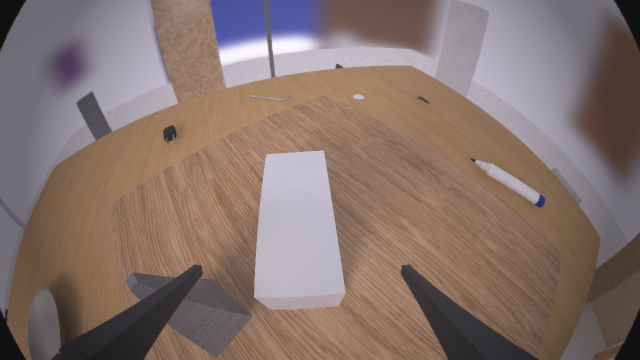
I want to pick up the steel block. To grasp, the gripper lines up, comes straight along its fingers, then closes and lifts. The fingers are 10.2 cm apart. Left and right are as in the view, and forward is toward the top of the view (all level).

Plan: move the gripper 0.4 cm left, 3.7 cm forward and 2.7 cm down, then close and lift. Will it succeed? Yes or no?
No
